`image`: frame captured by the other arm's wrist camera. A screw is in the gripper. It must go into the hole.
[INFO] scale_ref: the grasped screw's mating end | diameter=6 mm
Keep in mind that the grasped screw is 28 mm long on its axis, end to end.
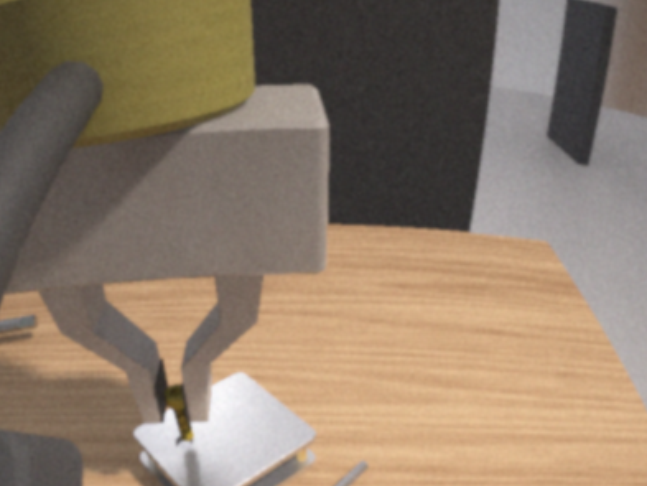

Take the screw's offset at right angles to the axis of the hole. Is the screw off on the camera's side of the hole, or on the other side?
the camera's side
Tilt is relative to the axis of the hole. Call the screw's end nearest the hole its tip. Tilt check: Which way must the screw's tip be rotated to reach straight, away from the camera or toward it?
The tip must be rotated 6° toward the camera.
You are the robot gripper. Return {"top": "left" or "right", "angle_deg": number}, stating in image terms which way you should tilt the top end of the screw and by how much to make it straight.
{"top": "right", "angle_deg": 2}
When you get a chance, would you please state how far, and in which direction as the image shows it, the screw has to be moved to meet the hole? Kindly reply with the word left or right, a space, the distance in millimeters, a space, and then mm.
left 2 mm
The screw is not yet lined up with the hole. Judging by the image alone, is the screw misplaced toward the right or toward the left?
Toward the right
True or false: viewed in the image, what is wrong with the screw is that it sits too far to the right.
True
